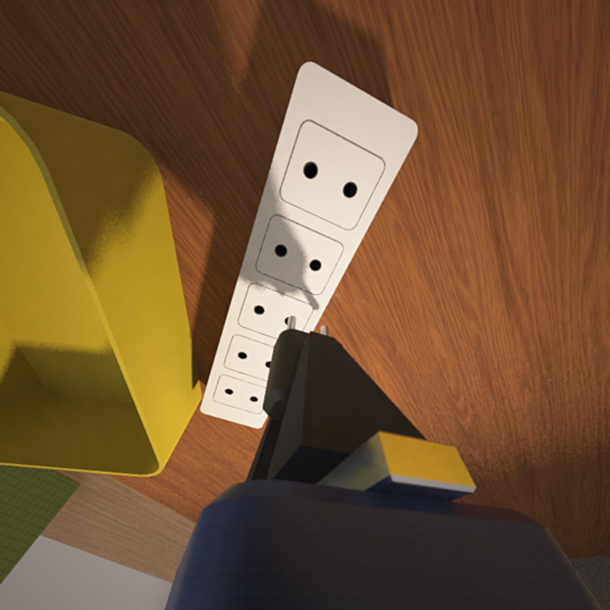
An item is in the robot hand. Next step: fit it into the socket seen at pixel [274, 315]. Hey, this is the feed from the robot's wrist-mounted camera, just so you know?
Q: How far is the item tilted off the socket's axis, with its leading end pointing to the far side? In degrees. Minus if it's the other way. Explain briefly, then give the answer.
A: Leading end at (308, 322)
10 mm back along its center line: (308, 336)
If it were straight, that would be at (308, 333)
The difference has a component of 3.3 px to the far side
At about 1.61 px/mm, that's 3.3 / 1.61 = 2.0 mm
Its rear end leans asin(2.0 / 10) = 12° that way, so its leading end points to the near side
=> -12
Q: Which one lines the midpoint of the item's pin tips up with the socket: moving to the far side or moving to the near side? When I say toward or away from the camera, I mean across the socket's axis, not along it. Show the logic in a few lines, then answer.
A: Leading end at (308, 322), socket at (274, 315)
Gap along the axis ≈ 7.6 mm
Pushed straight in, it lands at (308, 315)
Its miss has a component of 5.8 px to the near side
Scale that way ≈ 1.47 px/mm
Offset = 5.8 / 1.47 = 3.9 mm
=> Far side
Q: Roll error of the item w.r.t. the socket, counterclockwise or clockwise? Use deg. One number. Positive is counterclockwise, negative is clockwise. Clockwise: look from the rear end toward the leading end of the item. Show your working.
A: Across its leading end, its midline runs from (288, 316) to (327, 328)
Matched to the socket, that would run from (289, 316) to (327, 328)
So it's rolled about 1° counterclockwise
=> +1
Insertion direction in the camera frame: [0.03, -0.46, 0.89]
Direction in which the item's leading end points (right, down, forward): [0.03, -0.64, 0.77]
